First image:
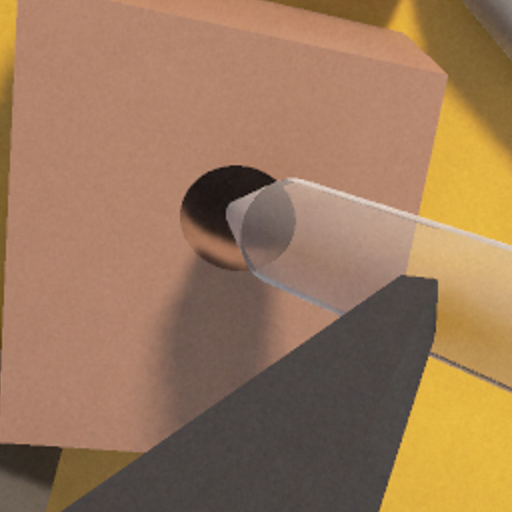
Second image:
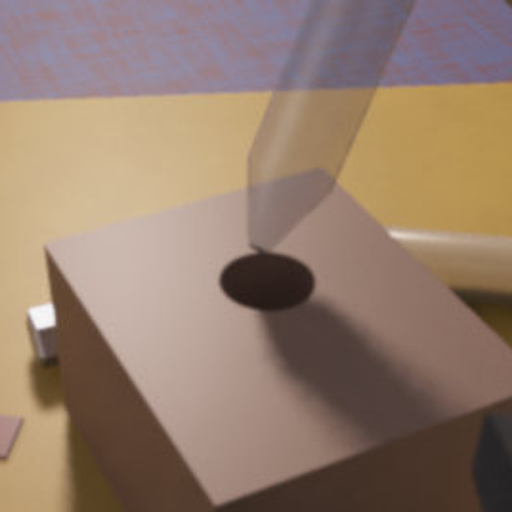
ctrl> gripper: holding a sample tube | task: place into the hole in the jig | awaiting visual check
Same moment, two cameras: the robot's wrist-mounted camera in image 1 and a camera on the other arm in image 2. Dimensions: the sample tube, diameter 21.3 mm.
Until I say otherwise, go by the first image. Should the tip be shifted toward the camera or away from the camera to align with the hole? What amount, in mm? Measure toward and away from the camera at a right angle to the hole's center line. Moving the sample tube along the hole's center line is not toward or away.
away, 3.8 mm
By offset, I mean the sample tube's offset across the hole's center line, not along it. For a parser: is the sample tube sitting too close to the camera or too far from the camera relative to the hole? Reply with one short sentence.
It is too close to the camera.
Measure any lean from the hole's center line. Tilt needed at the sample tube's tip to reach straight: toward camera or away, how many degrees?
Toward, 4°
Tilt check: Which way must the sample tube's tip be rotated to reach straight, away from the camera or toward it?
The tip must be rotated 4° toward the camera.
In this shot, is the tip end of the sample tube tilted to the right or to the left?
It's tilted to the left.
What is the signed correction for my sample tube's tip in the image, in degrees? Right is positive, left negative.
30°
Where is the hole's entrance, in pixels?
(238, 219)
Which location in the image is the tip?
(237, 213)
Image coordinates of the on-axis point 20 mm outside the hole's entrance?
(240, 251)
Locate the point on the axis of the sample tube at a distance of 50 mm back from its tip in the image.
(390, 271)
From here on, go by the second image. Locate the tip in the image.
(258, 248)
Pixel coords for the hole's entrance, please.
(267, 280)
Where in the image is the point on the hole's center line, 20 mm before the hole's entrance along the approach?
(271, 211)
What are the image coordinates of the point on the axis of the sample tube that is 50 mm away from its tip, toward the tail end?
(345, 42)
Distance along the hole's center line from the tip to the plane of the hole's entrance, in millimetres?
7.3 mm
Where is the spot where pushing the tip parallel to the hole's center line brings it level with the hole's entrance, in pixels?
(256, 273)
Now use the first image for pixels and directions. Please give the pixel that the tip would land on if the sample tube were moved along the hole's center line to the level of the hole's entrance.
(236, 202)
